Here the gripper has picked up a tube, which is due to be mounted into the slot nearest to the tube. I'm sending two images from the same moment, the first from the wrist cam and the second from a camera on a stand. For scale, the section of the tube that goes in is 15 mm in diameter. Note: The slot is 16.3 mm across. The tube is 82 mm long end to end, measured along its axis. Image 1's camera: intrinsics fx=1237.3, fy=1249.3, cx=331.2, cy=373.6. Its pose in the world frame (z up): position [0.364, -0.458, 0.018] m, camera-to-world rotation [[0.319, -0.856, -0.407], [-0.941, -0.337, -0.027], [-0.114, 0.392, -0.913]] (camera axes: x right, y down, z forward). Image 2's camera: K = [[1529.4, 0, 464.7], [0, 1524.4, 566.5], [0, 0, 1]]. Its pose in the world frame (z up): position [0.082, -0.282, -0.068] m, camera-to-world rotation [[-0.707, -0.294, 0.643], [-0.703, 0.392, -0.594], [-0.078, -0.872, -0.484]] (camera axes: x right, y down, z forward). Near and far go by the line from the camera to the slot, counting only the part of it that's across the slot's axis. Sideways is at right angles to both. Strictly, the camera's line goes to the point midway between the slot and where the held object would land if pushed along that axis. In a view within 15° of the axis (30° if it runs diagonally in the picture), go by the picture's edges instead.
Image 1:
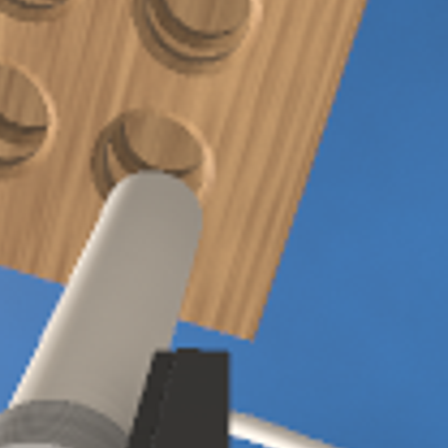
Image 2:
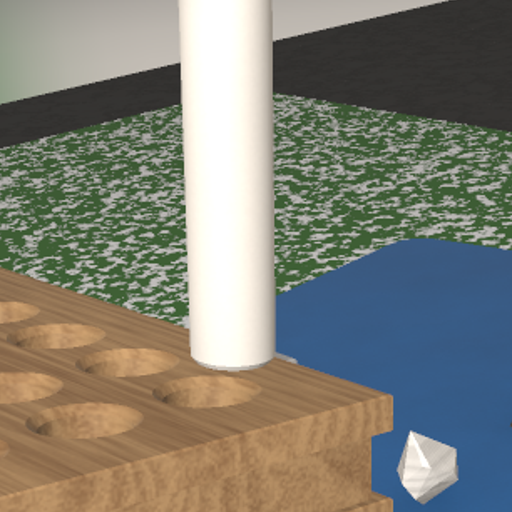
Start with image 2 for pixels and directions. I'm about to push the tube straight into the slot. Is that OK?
No. Swing the tube's rear end 3° away from the camera, pivoting on its tip. Shift the tube 4.8 mm left and 2.5 mm away from the camera. Then push it straight in.
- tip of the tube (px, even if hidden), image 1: [155, 215]
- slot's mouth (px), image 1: [153, 169]
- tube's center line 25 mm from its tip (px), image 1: [130, 281]
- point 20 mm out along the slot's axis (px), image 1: [137, 209]
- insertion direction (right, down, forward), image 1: [-0.02, -0.43, 0.90]
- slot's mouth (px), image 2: [207, 391]
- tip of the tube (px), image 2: [233, 358]
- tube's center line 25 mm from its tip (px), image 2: [230, 218]
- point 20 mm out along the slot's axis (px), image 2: [202, 281]
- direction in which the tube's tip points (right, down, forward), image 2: [-0.04, 0.90, 0.43]
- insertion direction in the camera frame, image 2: [-0.02, 0.92, 0.40]
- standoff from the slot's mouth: 6.7 mm
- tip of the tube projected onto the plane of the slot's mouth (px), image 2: [234, 394]
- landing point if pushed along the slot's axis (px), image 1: [159, 202]
